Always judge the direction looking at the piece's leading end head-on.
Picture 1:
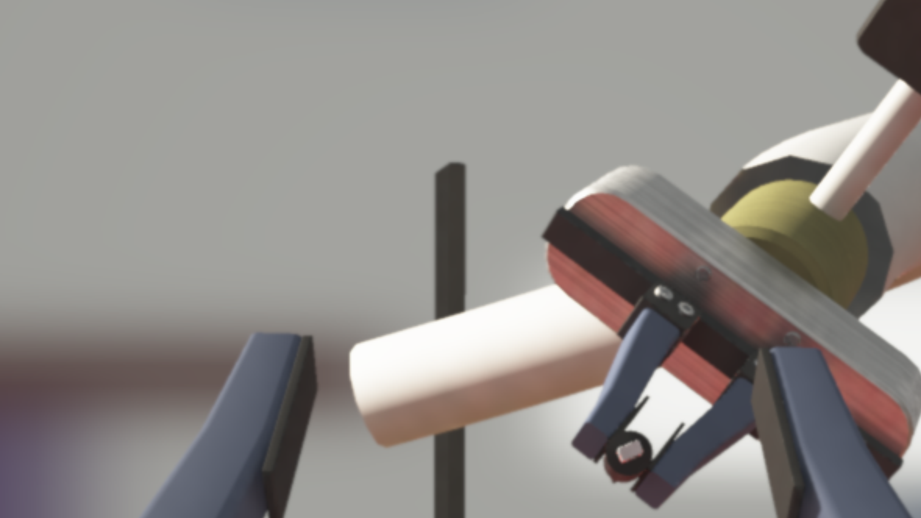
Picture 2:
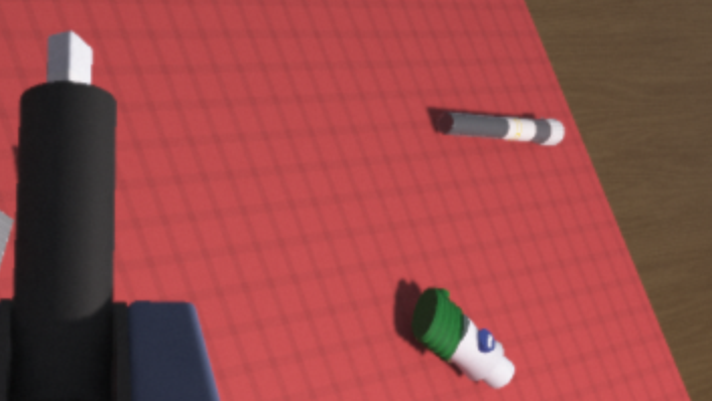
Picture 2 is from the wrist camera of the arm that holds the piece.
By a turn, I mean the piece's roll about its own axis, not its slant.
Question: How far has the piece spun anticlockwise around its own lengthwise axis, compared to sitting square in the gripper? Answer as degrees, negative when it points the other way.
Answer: -29.0
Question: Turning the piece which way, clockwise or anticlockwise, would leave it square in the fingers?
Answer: Anticlockwise
